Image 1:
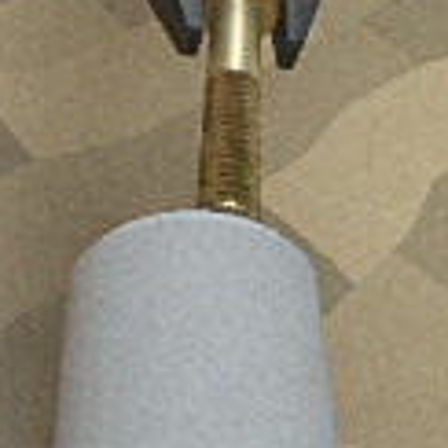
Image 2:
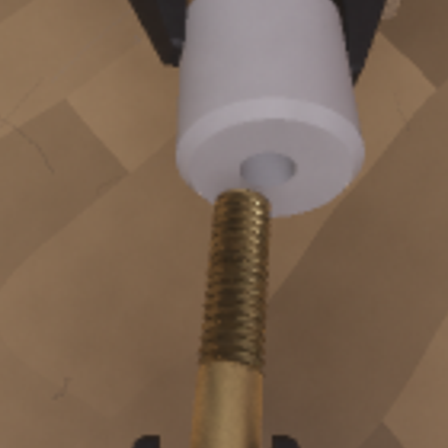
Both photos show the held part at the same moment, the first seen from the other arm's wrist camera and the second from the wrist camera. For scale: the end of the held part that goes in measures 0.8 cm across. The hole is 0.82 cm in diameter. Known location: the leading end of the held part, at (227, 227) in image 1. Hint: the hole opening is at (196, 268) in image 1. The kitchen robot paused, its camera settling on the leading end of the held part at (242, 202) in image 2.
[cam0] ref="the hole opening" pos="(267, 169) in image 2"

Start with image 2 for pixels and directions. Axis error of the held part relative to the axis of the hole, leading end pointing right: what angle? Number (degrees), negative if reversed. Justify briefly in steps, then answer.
Leading end at (242, 202)
20 mm back along its center line: (231, 364)
If it were straight, that would be at (248, 360)
The difference has a component of 17.9 px left
At about 8.48 px/mm, that's 17.9 / 8.48 = 2.1 mm
Its back end leans asin(2.1 / 20) = 6° that way, so its leading end points right
Answer: +6
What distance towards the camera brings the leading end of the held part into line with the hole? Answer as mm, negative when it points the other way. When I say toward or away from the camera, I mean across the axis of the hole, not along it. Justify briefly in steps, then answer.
Image 2: leading end at (242, 202), hole at (267, 169)
Image 1: leading end at (227, 227), hole at (196, 268)
Let g be the gap along the axis, d the offset away from image 2's camera, and s the offset to the right in image 2
s ≈ -3.7 mm
In image 2 it looks 4.0 mm out along the axis: 0.83 g + 0.56 d + 0.01 s = 4.0
In image 1 it looks 4.3 mm out along the axis: 0.89 g - 0.45 d + 0.13 s = 4.3
Solving: g = 5.2 mm, d = -0.4 mm
Answer: -0.4
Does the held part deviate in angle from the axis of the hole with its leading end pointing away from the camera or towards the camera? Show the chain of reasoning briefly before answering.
Leading end at (242, 202)
20 mm back along its center line: (231, 364)
If it were straight, that would be at (248, 360)
The difference has a component of 5.0 px away from the camera
At about 3.92 px/mm, that's 5.0 / 3.92 = 1.3 mm
Its back end leans asin(1.3 / 20) = 4° that way, so its leading end points towards the camera
Answer: towards
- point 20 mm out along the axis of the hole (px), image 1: (193, 116)
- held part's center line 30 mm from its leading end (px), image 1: (234, 42)
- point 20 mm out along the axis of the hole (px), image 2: (277, 314)
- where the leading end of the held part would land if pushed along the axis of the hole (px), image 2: (241, 169)
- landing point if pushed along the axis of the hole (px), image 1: (229, 271)
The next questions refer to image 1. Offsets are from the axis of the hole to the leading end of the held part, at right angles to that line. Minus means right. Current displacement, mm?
-3.7 mm
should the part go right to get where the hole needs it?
no
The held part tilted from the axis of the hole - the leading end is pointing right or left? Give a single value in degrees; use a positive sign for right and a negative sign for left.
-5
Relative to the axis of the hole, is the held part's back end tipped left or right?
right
